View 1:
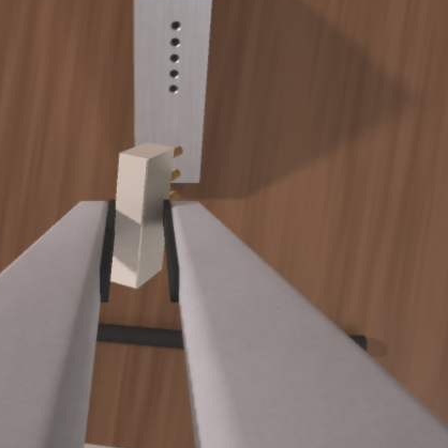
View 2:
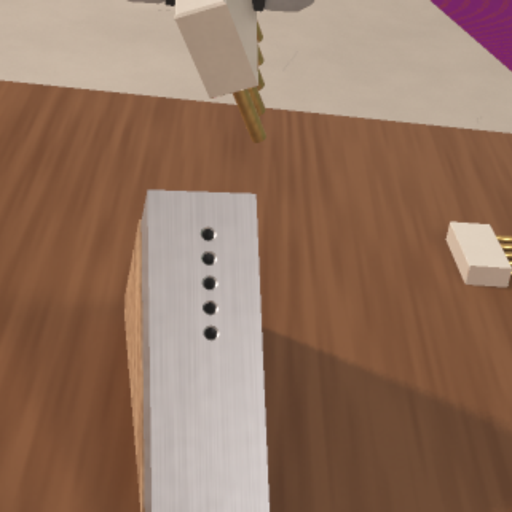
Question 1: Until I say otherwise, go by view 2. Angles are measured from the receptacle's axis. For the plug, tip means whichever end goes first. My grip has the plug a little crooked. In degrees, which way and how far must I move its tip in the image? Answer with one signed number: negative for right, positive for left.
32.2°
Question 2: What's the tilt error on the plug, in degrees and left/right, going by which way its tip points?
32.2° right
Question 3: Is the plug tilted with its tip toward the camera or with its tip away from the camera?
It's tilted 12.1° with its tip toward the camera.
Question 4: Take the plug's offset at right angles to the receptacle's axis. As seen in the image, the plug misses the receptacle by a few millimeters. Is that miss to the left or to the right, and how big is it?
To the left, 3.6 mm
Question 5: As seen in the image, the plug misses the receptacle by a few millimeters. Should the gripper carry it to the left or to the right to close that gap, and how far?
To the right, 3.6 mm
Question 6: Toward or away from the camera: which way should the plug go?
Toward the camera
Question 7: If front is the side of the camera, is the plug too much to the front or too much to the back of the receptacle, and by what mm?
Too much to the back, 1.3 mm.
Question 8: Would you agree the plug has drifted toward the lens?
No
